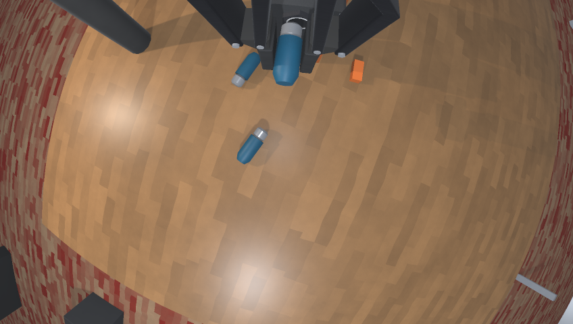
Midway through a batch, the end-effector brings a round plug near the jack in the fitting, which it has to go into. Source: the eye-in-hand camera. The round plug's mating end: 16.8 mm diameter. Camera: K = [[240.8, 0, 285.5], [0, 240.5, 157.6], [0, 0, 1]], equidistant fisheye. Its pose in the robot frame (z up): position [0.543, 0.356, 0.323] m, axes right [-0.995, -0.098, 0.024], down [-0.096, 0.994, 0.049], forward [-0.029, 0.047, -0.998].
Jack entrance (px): [298, 23]
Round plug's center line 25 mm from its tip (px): [288, 52]
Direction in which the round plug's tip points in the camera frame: [0.12, -0.99, -0.04]
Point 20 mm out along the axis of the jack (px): [296, 44]
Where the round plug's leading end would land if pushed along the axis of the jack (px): [292, 22]
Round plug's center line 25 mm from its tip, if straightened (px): [289, 52]

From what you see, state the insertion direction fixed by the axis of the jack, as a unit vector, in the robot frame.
[0.00, -1.00, 0.00]

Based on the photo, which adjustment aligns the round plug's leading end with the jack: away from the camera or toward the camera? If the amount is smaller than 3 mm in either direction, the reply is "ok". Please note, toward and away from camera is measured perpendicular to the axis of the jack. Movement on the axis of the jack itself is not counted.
ok

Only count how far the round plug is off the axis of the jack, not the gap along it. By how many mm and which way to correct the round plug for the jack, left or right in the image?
5 mm right

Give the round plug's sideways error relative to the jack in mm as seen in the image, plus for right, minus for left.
-5 mm

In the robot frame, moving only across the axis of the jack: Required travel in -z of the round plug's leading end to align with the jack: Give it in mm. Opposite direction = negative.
1

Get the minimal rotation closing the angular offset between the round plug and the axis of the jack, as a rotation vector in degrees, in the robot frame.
[0, 0, 1]

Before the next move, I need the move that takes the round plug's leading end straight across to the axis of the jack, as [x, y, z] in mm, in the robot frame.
[-4.7, 0.0, -0.6]
